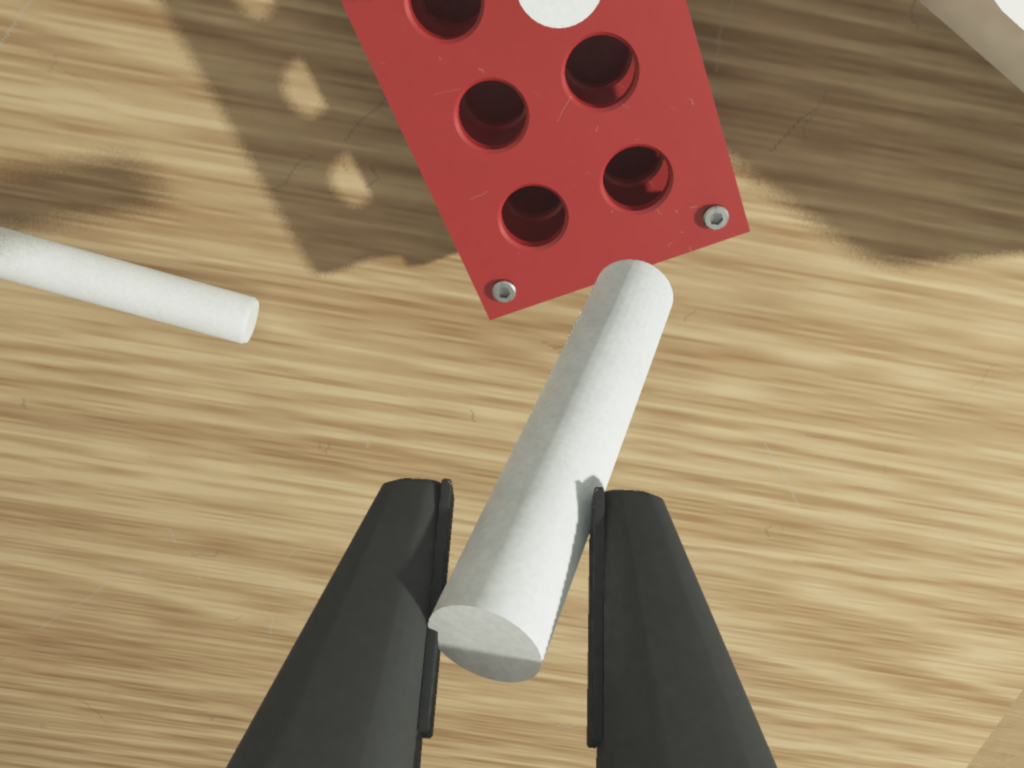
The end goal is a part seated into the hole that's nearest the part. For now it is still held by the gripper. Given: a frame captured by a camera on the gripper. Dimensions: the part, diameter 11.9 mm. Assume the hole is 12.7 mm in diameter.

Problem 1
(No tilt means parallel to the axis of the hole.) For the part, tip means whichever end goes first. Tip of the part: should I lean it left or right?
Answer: Left.
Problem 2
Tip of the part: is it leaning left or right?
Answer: Right.
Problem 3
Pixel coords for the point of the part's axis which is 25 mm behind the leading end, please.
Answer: (591, 392)
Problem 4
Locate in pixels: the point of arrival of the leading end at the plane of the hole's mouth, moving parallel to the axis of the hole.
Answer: (618, 195)
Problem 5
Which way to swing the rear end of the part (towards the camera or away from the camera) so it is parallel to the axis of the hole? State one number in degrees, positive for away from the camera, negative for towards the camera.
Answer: -4
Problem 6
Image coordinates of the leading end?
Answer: (635, 290)
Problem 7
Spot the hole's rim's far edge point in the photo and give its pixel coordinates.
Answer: (642, 211)
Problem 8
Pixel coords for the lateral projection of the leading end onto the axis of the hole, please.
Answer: (658, 271)
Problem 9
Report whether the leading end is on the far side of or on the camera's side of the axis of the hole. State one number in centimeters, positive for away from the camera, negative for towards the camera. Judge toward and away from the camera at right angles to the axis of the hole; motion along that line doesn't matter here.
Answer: 0.22
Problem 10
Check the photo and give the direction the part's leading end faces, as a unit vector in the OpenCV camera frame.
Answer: [0.33, -0.61, 0.72]
